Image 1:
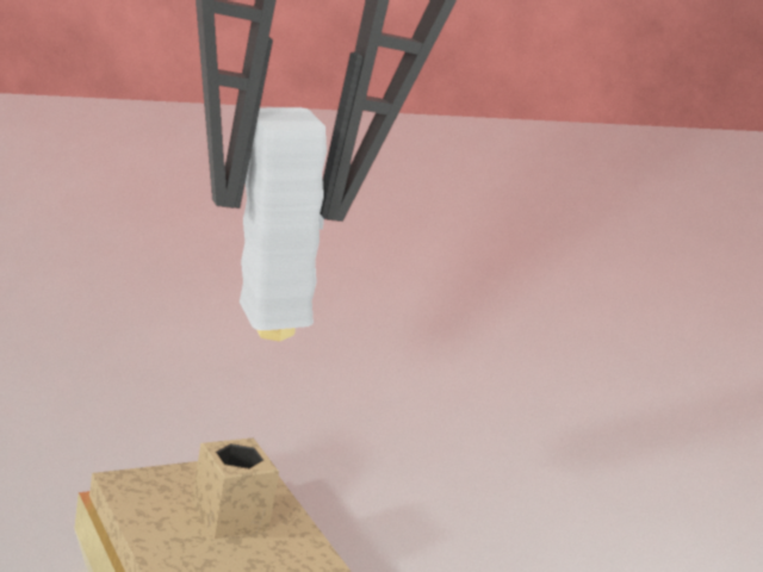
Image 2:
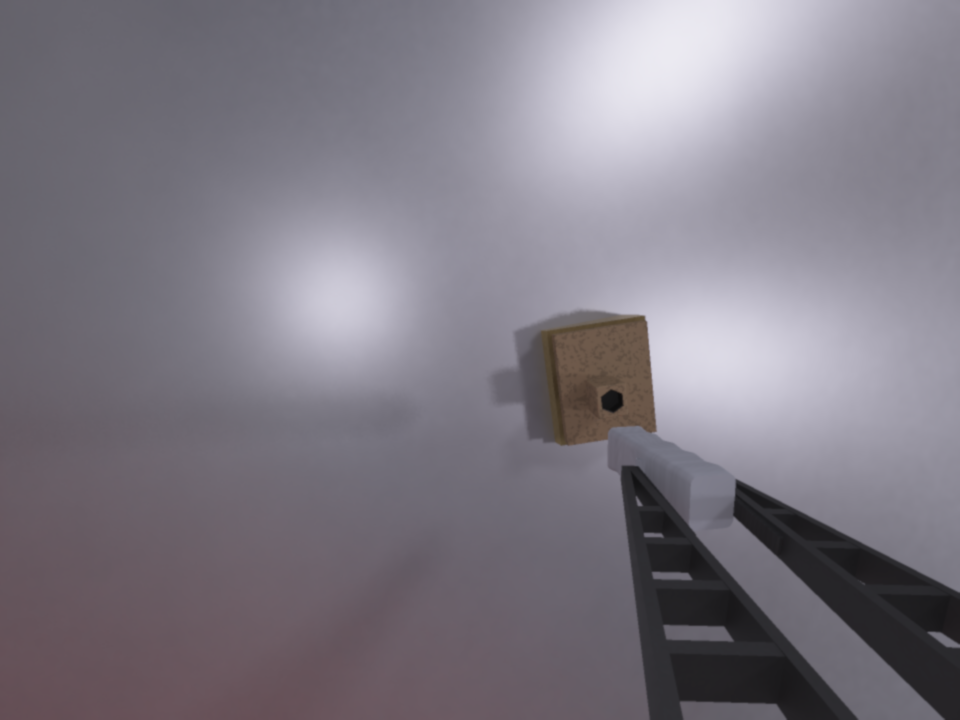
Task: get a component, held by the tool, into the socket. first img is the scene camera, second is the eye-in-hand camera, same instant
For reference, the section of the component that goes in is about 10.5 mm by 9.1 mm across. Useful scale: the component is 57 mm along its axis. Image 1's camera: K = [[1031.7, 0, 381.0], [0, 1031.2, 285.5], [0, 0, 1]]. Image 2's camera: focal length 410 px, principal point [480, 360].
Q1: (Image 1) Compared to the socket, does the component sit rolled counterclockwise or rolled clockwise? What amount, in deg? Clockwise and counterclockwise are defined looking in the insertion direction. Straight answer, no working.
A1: 8.4° clockwise

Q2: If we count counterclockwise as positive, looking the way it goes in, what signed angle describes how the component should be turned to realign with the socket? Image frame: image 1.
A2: 8.4°

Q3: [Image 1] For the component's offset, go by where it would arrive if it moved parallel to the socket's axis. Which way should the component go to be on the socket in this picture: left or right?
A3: left

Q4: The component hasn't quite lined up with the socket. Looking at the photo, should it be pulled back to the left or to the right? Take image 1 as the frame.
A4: It should be pulled back to the left.
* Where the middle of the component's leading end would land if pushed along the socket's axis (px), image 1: [257, 434]
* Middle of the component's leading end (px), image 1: [274, 332]
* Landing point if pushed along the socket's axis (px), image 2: [596, 422]
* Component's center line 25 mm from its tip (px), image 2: [651, 464]
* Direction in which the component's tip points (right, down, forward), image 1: [-0.10, 0.89, 0.44]
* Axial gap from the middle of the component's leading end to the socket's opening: 30 mm

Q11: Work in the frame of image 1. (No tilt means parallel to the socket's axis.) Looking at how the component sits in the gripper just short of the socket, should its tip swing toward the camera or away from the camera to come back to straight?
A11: Its tip should swing 5.1° toward the camera.

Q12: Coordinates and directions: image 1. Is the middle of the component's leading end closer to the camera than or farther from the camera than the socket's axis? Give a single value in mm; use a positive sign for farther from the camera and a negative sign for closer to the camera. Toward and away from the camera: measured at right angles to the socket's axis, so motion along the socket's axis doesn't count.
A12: +13
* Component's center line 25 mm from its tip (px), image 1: [280, 244]
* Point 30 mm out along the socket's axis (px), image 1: [257, 351]
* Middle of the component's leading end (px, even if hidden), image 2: [618, 443]
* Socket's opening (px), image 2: [612, 401]
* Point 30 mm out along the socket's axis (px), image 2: [636, 419]
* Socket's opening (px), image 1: [239, 456]

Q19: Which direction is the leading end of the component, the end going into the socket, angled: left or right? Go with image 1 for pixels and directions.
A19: right
